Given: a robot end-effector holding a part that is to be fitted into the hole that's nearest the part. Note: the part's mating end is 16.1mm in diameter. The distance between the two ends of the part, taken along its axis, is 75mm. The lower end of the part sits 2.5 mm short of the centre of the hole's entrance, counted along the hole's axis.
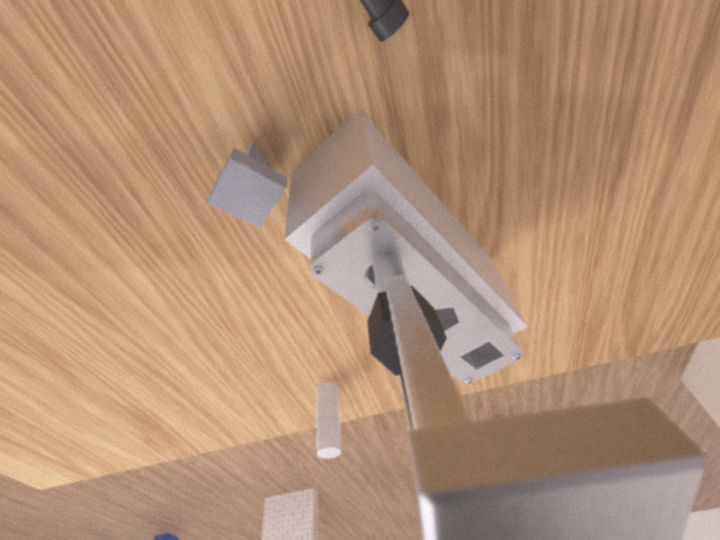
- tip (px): (387,265)
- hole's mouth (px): (384,275)
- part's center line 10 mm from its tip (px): (389,273)
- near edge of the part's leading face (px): (384,252)
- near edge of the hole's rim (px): (382,262)
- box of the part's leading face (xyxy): [372, 251, 402, 278]
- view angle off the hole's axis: 43°
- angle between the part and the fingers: 0°
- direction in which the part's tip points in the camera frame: [-0.04, -0.41, 0.91]
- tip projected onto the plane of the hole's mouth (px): (386,262)
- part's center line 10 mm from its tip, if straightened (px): (390,277)
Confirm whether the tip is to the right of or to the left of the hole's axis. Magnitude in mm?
right, 2.5 mm
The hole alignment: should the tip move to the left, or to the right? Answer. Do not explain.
left
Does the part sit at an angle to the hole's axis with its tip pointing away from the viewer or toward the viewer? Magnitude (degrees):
away, 17°
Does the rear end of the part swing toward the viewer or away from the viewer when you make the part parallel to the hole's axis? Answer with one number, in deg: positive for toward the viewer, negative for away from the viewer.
-17
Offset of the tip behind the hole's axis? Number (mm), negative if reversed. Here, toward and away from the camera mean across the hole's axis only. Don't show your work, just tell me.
-9.4
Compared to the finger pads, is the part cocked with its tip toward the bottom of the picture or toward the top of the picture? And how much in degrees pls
0°
